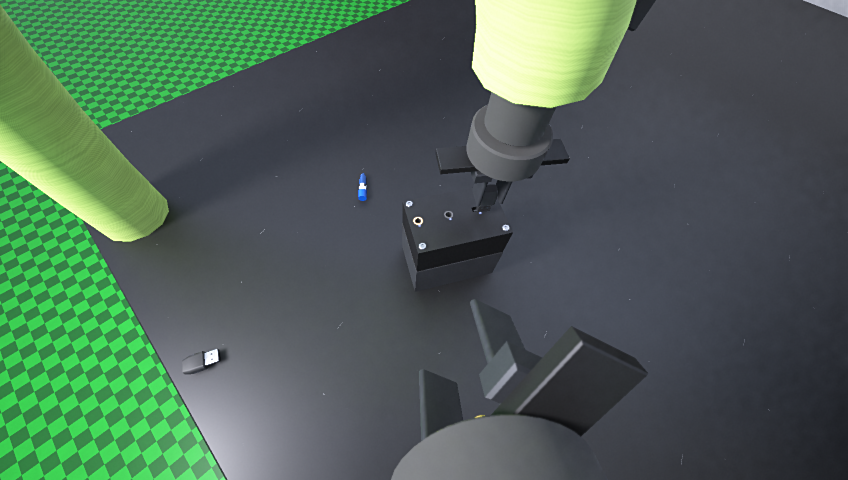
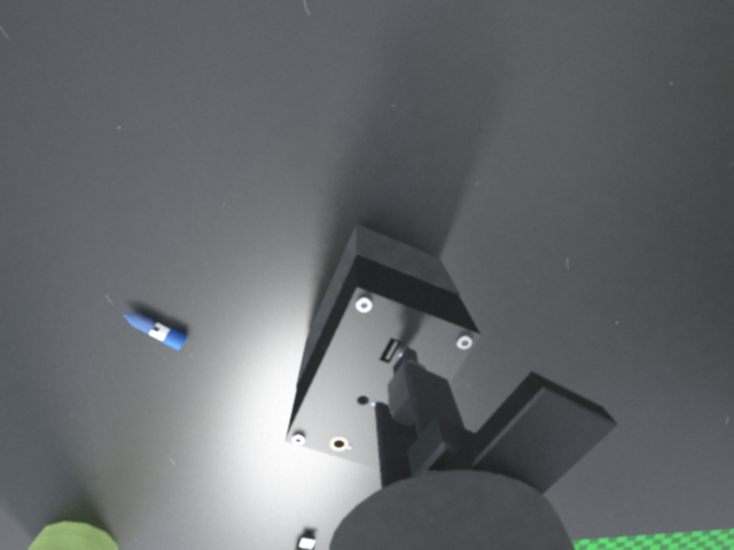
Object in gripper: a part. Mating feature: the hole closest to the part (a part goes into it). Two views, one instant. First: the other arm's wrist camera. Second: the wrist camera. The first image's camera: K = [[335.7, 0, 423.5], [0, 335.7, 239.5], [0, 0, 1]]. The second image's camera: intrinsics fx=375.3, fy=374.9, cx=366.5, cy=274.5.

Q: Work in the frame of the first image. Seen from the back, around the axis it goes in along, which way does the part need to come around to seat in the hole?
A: Counterclockwise

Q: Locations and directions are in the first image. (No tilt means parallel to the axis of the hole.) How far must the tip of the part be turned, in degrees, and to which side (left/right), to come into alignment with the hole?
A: 1.7 degrees, left

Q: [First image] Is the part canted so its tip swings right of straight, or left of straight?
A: Right

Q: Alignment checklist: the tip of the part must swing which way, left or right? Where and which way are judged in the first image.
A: left

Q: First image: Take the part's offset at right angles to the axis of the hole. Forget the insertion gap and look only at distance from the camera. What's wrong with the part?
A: Too close to the camera.

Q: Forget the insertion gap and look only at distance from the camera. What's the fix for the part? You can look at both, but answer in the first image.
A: Move it away from the camera.

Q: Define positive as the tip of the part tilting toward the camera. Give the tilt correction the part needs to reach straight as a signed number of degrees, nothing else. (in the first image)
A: -1.7

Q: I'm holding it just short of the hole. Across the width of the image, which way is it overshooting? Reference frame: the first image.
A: To the right.
